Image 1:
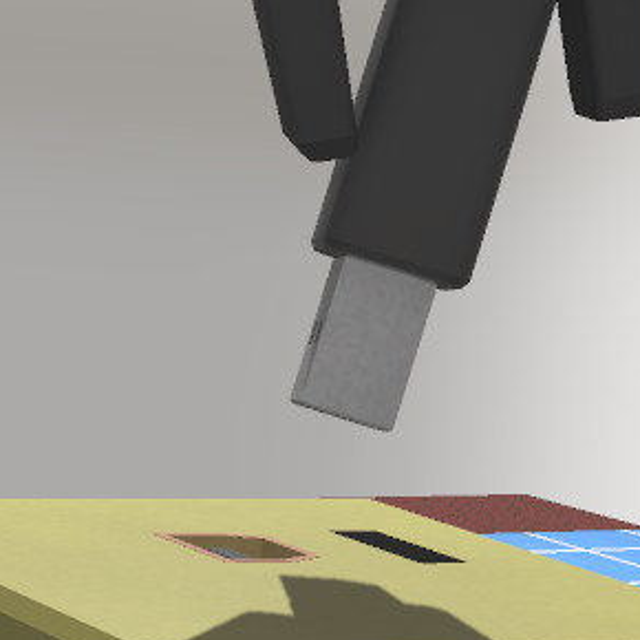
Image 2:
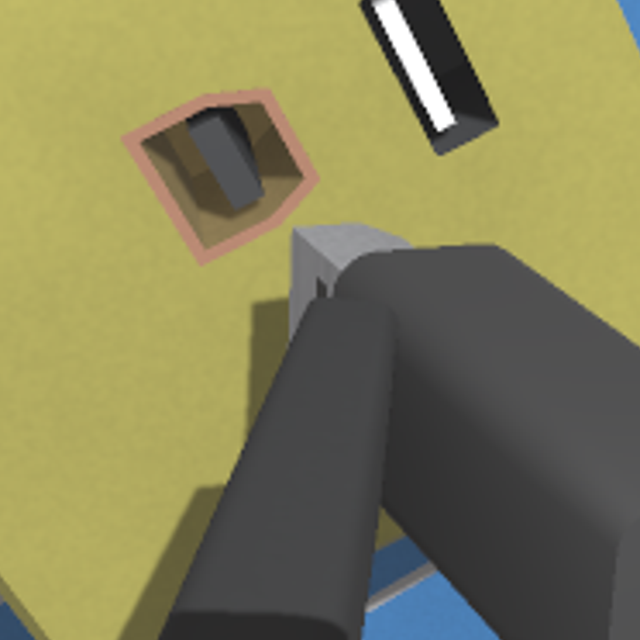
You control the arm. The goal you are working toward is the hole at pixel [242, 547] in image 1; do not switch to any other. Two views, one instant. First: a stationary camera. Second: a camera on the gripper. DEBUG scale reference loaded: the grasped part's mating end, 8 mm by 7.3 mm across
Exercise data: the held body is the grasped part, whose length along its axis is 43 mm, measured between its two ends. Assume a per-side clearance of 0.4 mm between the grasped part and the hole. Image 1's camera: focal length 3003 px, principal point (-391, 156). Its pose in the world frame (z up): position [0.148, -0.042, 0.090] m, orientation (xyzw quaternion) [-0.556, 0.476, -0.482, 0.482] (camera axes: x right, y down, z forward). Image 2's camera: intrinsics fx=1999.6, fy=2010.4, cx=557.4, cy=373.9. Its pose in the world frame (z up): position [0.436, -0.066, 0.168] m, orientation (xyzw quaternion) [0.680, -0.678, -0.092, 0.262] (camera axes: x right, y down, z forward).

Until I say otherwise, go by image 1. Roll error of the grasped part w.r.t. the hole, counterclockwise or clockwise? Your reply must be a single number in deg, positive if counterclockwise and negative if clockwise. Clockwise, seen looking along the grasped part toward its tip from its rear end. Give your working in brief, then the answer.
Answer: Across its tip, its midline runs from (294, 403) to (386, 432)
Matched to the hole, that would run from (303, 405) to (377, 429)
So it's rolled about 31° clockwise
Final answer: -31
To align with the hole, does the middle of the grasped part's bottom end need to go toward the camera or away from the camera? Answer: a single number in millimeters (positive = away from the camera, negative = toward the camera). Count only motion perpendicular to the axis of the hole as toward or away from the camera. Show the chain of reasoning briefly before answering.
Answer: Image 1: tip at (340, 417), hole at (242, 547)
Image 2: tip at (344, 284), hole at (228, 168)
Let g be the gap along the axis, d the offset away from image 1's camera, and s the offset to the right in image 1
s ≈ 6.5 mm
In image 1 it looks 10.8 mm out along the axis: 0.98 g + 0.18 d = 10.8
In image 2 it looks 8.4 mm out along the axis: 0.4 g - 0.86 d + 0.31 s = 8.4
Solving: g = 11.4 mm, d = -2.1 mm
Final answer: 2.1
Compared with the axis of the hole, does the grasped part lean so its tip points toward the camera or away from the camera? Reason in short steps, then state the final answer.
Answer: If it were straight, the grasped part would be seen about 82° from end-on
It's seen about 91° from end-on
Its rear end leans 91 - 82 = 9° away from the camera, so its tip points toward the camera
Final answer: toward
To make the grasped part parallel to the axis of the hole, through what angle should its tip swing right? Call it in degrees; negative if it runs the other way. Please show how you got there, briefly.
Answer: Tip at (340, 417)
30 mm back along its center line: (455, 47)
If it were straight, that would be at (377, 29)
The difference has a component of 80.3 px right
At about 13.46 px/mm, that's 80.3 / 13.46 = 6.0 mm
Its rear end leans asin(6.0 / 30) = 12° that way, so its tip points left
Final answer: 12
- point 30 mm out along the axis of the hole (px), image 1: (278, 167)
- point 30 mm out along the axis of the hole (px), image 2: (280, 396)
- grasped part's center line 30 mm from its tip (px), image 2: (560, 479)
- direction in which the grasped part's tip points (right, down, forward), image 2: [-0.44, -0.36, 0.82]
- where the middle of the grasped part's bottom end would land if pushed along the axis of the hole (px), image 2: (320, 208)
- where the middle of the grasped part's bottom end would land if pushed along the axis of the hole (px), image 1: (326, 562)
